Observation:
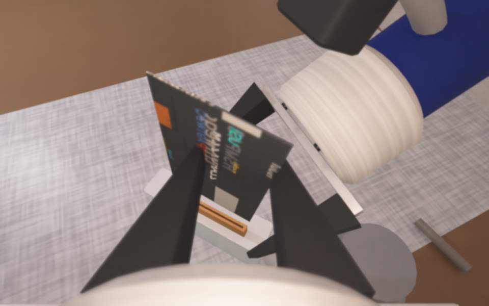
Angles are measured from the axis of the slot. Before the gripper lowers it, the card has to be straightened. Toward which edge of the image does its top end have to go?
Left
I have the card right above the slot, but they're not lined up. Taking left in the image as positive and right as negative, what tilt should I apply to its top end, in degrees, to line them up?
6°
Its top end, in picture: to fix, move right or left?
left
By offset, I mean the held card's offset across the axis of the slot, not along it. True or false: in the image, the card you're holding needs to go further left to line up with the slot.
True
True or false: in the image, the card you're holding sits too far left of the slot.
False
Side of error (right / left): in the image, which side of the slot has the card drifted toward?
Right
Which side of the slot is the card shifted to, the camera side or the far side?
The camera side, 6.7 mm.
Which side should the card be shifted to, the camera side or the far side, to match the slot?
The far side, 6.7 mm.
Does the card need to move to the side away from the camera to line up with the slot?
Yes
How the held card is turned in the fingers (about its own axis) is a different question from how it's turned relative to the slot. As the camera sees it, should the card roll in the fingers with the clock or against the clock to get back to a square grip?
against the clock
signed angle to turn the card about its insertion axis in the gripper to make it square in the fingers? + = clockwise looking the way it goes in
-28°
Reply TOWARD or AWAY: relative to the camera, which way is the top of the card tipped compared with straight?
TOWARD
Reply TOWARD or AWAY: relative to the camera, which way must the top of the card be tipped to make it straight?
AWAY
